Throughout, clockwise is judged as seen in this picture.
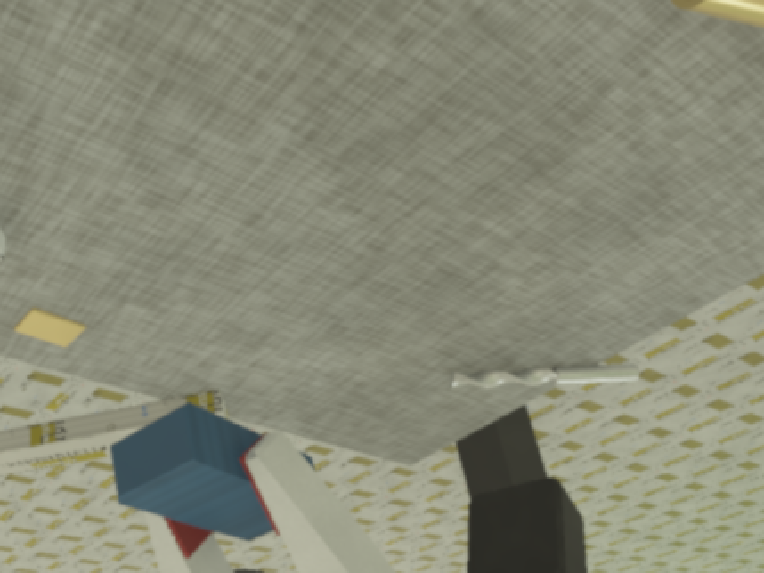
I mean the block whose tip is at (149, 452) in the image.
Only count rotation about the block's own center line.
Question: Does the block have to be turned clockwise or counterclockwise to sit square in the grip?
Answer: clockwise
